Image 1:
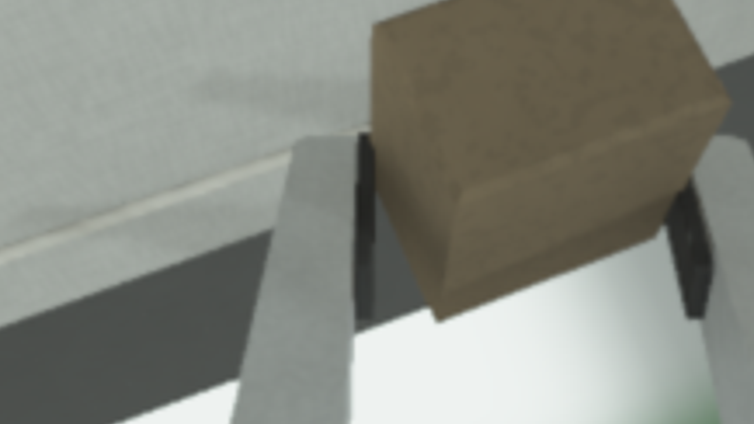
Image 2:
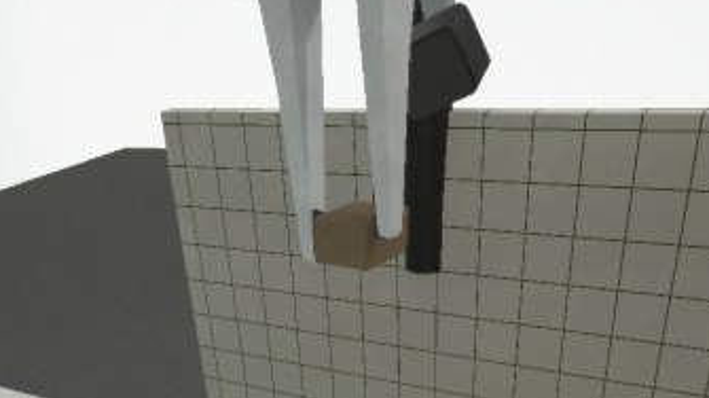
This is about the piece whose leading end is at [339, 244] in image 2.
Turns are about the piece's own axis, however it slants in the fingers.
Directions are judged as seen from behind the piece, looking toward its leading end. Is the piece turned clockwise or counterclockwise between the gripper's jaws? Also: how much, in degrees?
Counterclockwise, 23 degrees
